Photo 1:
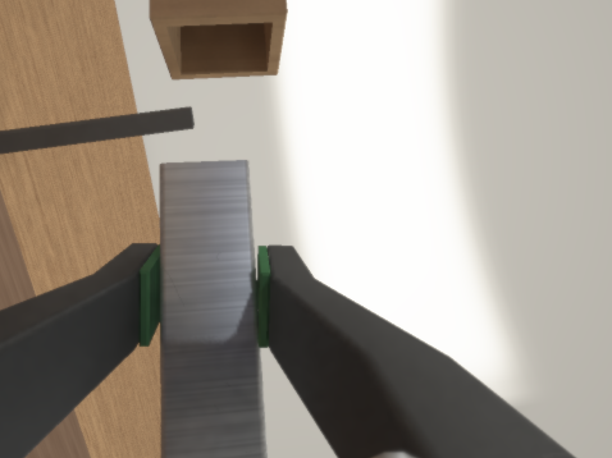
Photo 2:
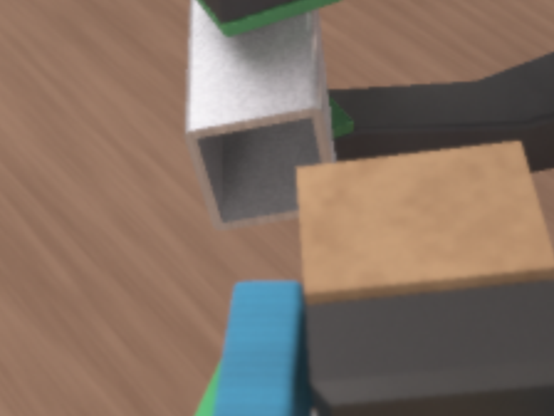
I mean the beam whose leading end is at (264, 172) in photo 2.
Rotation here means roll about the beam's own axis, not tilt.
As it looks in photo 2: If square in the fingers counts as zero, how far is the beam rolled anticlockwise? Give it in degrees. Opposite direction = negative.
4
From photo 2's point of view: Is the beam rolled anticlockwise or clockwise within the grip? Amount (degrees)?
anticlockwise, 4°
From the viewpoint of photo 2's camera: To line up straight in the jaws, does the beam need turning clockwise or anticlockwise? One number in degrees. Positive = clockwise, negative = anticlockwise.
4
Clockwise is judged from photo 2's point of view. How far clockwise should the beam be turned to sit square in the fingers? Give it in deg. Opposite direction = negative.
4
